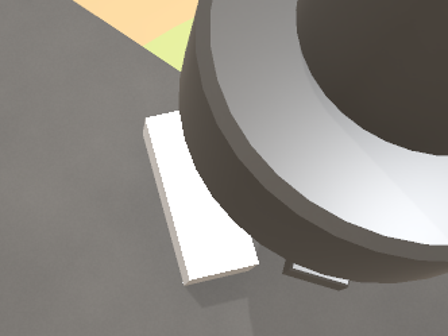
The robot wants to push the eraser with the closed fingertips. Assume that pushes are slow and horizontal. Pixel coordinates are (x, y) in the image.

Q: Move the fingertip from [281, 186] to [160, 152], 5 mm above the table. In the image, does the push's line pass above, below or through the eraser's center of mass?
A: Above it

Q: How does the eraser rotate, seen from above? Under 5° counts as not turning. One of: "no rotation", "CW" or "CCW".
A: CCW
